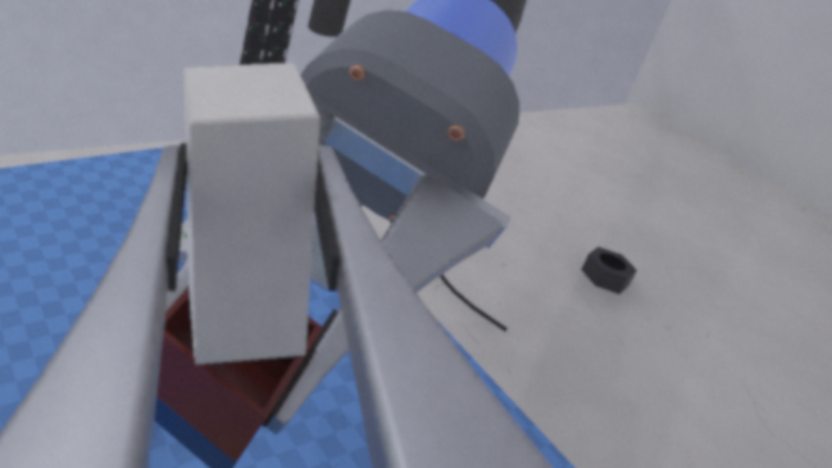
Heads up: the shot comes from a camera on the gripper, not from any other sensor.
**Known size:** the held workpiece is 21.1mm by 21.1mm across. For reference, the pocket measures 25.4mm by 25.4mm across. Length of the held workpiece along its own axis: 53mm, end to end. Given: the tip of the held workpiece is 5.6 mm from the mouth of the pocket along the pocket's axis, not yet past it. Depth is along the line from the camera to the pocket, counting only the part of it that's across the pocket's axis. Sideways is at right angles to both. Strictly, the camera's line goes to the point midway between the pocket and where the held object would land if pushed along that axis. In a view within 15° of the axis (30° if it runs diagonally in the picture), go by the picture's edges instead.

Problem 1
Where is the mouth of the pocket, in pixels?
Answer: [241, 326]

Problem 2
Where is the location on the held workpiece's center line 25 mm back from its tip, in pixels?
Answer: [245, 219]

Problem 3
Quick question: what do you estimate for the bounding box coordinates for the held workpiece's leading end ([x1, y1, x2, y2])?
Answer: [191, 283, 302, 363]

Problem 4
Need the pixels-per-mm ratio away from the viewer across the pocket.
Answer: 3.7

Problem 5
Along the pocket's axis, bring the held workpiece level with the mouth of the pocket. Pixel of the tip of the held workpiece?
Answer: [234, 336]

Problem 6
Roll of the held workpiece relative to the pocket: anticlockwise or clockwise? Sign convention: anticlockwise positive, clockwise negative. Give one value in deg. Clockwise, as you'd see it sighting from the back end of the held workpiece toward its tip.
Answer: 36

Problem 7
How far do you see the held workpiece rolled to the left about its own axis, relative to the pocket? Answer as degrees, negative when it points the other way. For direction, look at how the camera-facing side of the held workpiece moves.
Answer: -36

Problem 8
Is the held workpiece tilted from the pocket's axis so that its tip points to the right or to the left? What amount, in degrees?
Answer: 21° right

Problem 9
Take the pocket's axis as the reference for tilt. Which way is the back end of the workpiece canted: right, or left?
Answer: It's canted left.

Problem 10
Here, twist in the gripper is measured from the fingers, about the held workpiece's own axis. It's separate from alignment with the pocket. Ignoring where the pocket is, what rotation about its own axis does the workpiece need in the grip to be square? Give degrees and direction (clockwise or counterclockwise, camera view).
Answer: 6° clockwise

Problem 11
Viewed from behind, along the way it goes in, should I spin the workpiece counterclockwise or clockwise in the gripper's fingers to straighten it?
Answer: clockwise

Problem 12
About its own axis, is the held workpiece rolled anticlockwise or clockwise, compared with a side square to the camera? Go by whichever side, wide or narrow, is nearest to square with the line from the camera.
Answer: Anticlockwise

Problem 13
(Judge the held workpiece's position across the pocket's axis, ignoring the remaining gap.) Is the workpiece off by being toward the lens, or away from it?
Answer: Toward the lens, 3 mm.

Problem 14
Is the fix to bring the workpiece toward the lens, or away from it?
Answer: Away from the lens, 3 mm.

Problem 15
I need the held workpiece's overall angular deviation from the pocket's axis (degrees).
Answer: 21

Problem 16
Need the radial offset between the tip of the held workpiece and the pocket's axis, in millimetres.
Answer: 3
